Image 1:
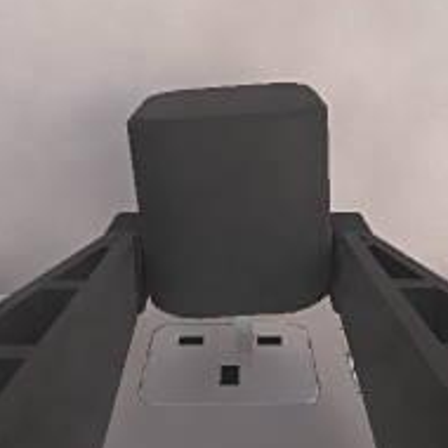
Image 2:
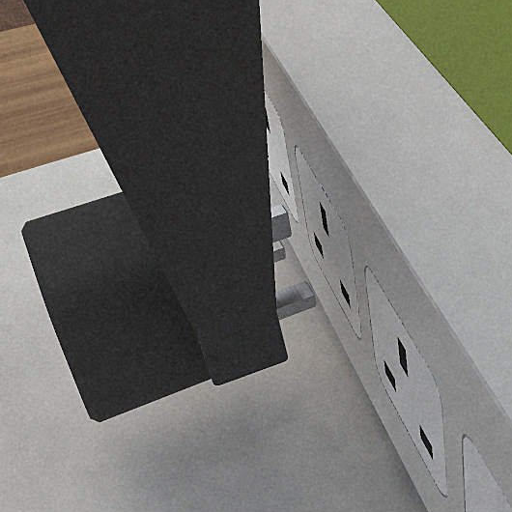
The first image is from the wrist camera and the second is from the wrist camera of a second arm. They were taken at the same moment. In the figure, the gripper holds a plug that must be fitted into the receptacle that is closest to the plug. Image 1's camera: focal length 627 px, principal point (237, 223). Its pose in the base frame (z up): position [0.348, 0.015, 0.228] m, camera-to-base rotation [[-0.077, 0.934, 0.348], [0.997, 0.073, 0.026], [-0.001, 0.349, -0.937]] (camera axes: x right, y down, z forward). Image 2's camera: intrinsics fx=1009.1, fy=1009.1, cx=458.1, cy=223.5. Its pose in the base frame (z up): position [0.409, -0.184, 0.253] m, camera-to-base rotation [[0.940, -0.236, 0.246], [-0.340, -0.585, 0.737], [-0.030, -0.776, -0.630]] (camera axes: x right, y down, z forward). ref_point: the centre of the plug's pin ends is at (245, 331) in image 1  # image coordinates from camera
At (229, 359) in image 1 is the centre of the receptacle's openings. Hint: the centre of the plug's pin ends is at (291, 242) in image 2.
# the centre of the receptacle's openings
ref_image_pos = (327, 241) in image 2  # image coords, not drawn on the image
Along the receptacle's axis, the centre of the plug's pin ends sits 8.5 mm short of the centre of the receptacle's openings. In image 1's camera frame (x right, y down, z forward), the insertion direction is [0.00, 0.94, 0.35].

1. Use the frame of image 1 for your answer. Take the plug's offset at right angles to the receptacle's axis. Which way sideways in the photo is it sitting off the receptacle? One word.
right

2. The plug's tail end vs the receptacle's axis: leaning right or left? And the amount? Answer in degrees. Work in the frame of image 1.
4° left

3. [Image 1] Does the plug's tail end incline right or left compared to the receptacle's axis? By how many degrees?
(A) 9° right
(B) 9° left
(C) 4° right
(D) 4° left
D

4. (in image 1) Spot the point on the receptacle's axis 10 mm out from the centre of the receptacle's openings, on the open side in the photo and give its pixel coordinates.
(229, 326)

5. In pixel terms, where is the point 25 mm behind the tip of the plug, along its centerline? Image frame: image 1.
(238, 243)

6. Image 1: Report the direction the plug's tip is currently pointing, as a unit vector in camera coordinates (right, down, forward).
[0.07, 0.93, 0.35]

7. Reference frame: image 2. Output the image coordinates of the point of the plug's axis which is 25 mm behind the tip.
(199, 274)

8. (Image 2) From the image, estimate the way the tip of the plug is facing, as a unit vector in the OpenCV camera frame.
[0.88, -0.32, 0.35]

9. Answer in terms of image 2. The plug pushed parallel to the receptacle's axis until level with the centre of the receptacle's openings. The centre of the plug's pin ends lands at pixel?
(322, 232)

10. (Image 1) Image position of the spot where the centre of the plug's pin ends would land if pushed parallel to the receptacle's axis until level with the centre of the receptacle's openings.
(245, 359)

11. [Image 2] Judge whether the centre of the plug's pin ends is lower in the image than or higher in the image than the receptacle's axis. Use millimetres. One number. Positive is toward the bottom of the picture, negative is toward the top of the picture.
-2.7
